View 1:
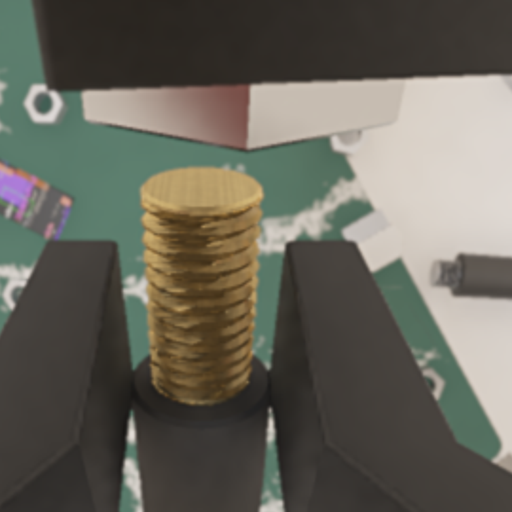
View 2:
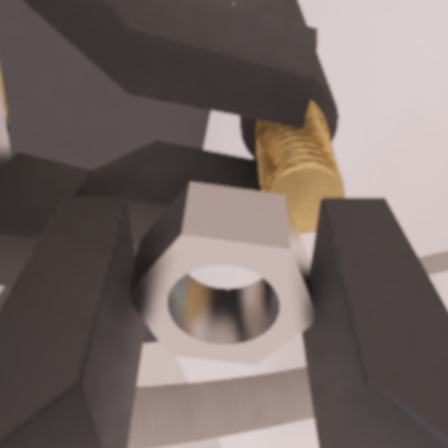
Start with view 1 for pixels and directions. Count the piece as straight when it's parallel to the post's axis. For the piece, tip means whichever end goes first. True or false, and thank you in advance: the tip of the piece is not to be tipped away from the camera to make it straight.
True
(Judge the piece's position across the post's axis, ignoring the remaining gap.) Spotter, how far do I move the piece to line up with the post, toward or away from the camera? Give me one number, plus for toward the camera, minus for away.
-10.7 mm
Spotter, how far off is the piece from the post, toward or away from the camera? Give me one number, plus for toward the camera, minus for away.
+10.7 mm
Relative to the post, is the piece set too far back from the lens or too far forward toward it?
Too far forward toward the lens, 10.7 mm.
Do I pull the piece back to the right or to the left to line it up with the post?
left
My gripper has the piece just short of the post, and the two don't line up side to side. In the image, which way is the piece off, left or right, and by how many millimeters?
Right, 2.7 mm
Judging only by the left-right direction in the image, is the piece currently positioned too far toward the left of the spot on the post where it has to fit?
No
